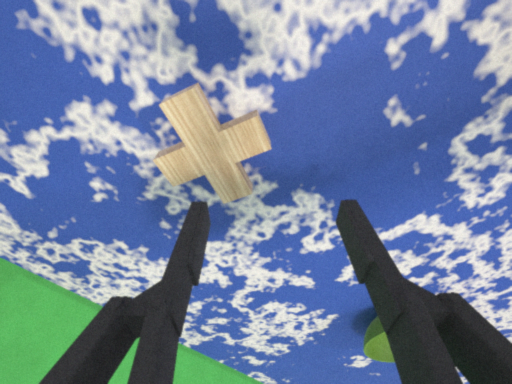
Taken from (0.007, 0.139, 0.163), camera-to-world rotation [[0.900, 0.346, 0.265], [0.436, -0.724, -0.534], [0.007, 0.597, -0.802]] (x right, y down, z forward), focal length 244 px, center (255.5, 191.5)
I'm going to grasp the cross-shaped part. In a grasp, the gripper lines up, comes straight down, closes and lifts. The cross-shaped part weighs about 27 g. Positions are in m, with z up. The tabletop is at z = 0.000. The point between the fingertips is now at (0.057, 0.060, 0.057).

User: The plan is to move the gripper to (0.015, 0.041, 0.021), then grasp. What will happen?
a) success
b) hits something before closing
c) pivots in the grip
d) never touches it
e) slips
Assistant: d

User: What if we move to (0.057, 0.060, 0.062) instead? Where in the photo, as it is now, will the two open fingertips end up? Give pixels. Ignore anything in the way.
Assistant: (207, 219) and (340, 217)

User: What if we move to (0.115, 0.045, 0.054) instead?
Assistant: (283, 252) and (391, 251)
